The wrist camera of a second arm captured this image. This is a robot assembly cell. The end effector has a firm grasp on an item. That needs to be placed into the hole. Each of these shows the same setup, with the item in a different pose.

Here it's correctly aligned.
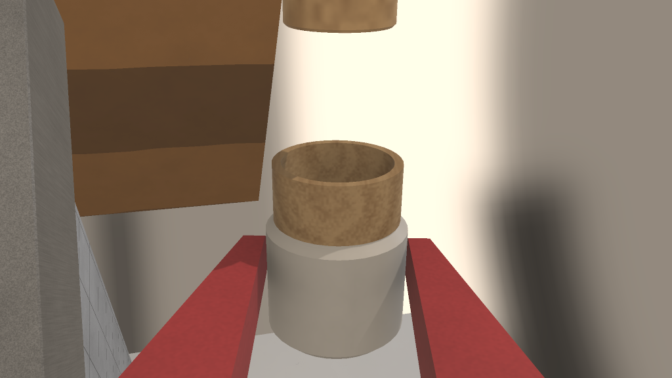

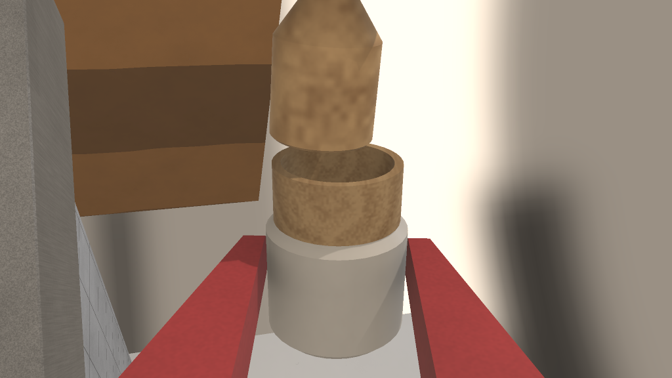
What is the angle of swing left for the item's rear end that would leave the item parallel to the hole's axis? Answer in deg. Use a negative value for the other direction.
3.7

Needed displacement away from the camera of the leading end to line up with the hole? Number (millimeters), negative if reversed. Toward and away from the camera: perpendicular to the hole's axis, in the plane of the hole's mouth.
-2.1

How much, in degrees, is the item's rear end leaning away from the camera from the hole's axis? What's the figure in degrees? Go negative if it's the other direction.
-0.3

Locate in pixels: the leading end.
(320, 135)

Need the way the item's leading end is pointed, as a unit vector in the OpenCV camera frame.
[-0.07, 0.92, 0.39]

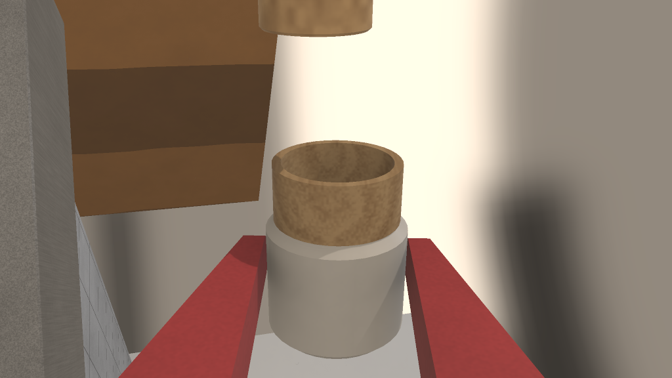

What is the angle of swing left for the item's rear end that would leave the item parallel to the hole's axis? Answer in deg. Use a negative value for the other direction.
0.0

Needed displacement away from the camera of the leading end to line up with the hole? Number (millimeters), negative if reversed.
0.1

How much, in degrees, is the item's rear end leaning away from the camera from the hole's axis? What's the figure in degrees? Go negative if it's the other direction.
0.0

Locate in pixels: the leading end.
(315, 28)

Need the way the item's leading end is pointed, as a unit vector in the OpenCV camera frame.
[-0.01, 0.92, 0.39]

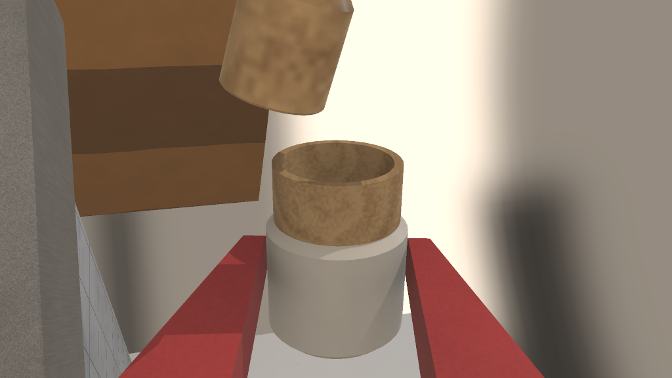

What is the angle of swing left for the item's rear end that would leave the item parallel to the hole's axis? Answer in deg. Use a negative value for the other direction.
16.0

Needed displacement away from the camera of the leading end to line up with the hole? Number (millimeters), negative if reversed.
-0.6

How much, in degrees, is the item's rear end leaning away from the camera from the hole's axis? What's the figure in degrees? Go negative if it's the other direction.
-1.9

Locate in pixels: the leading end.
(272, 94)

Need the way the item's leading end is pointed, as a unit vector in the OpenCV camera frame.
[-0.29, 0.87, 0.39]

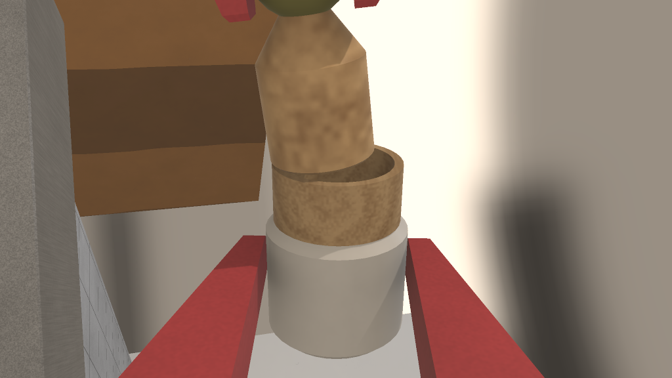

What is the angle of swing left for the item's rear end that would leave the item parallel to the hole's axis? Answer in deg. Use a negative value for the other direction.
-6.9

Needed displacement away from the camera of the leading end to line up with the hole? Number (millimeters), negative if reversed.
0.2

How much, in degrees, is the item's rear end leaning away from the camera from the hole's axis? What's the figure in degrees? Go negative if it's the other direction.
-1.6

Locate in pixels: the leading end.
(322, 154)

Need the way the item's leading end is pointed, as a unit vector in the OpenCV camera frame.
[0.11, 0.90, 0.41]

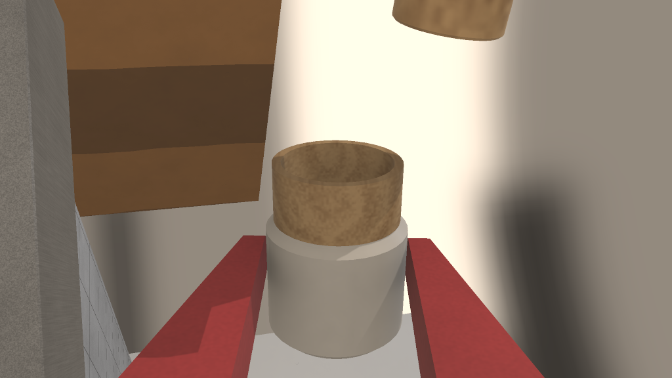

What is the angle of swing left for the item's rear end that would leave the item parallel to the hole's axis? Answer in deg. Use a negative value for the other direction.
7.9

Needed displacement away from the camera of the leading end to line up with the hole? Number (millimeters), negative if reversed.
-2.2

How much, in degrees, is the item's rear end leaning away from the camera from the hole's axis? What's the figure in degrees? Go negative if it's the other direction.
-3.5

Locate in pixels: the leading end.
(446, 26)

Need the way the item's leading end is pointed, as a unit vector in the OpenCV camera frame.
[-0.14, 0.88, 0.45]

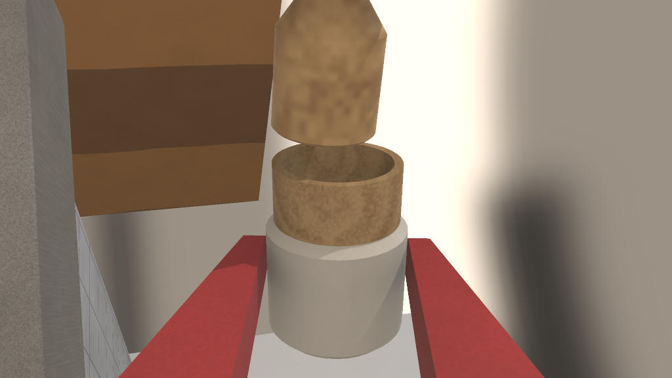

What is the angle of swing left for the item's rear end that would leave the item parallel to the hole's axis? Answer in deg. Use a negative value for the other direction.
4.1

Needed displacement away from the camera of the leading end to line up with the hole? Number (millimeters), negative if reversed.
-1.2

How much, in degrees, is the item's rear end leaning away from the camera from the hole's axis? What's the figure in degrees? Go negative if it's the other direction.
-2.8

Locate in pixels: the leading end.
(323, 128)

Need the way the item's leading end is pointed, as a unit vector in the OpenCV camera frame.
[-0.08, 0.90, 0.43]

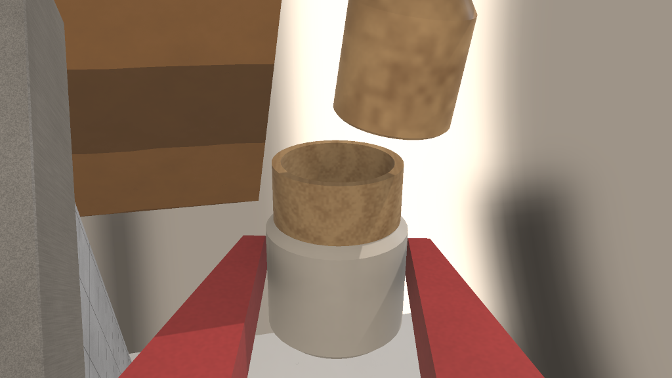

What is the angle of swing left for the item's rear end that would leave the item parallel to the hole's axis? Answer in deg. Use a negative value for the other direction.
7.4

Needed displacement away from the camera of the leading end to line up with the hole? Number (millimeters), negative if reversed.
9.7

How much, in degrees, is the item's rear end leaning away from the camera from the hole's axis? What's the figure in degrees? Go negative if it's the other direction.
-5.0

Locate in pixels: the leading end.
(391, 116)

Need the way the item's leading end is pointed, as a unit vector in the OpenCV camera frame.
[-0.13, 0.87, 0.47]
